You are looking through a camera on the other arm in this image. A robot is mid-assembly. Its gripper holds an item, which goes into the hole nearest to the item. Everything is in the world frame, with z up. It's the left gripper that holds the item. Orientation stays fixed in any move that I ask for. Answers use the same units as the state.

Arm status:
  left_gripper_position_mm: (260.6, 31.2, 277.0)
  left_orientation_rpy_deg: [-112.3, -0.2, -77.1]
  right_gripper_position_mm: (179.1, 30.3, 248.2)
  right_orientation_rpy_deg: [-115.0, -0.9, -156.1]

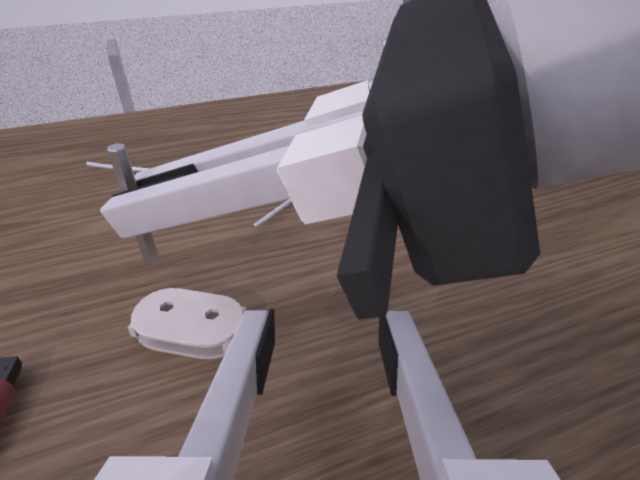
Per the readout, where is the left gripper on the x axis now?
260.6 mm
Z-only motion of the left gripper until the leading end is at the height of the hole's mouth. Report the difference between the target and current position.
(0.0, 0.0, -27.7)
